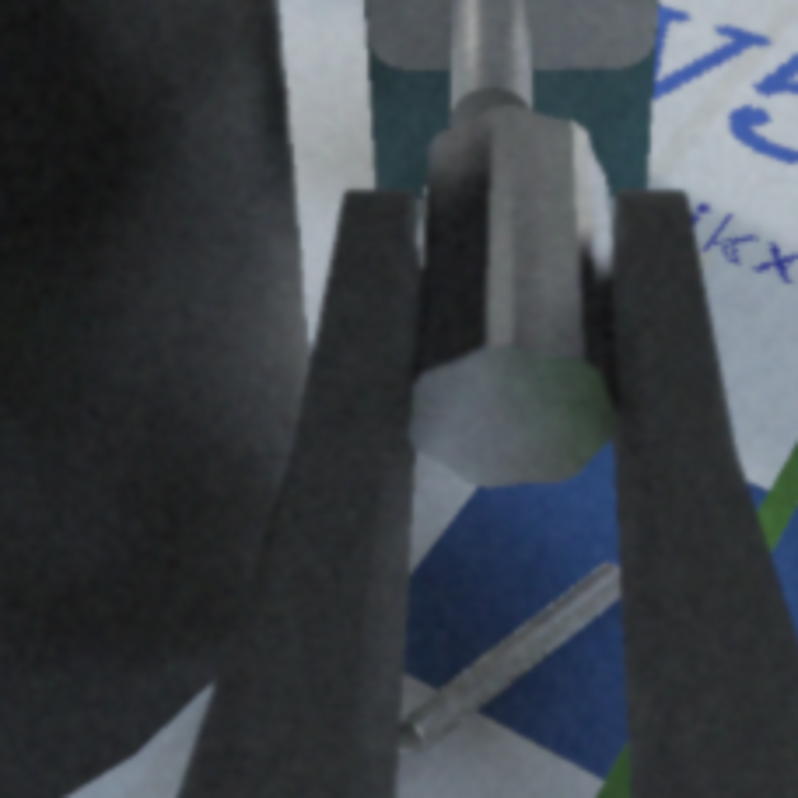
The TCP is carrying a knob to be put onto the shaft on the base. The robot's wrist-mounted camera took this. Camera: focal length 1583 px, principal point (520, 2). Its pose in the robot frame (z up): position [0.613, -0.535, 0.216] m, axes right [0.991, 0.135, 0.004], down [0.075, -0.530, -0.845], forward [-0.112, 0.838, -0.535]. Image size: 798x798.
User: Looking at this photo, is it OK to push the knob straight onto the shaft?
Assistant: Not yet. Swing the knob's back end 3° toward the viewer, pivoting on its leading end. Shift the knob 1.7 mm to the left. Then push it straight on.

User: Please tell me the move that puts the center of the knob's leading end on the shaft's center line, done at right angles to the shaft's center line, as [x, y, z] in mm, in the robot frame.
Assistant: [-1.7, -0.3, 0.0]

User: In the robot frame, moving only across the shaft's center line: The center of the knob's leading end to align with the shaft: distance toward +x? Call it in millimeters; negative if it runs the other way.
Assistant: -1.7

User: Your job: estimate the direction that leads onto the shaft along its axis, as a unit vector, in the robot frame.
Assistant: [-0.15, 0.99, 0.00]

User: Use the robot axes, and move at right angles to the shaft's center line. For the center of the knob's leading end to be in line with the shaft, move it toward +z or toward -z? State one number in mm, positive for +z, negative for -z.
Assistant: 0.0

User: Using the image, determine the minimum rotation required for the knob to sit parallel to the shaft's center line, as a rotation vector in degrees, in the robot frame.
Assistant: [-3, 0, 1]

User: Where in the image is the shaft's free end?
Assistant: (491, 121)

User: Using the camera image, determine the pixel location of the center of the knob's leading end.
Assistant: (513, 174)

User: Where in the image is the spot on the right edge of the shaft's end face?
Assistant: (533, 120)

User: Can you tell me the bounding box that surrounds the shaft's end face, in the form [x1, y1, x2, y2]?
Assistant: [450, 87, 532, 153]

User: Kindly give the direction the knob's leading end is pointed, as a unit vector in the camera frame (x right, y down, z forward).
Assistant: [0.00, -0.57, 0.82]

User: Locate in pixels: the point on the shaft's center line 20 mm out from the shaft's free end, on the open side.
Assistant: (492, 290)

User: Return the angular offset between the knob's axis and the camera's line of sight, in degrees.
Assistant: 41

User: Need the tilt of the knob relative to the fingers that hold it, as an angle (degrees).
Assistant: 0

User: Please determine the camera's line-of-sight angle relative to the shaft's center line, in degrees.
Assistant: 37

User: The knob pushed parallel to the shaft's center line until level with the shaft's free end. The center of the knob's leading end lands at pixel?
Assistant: (512, 120)
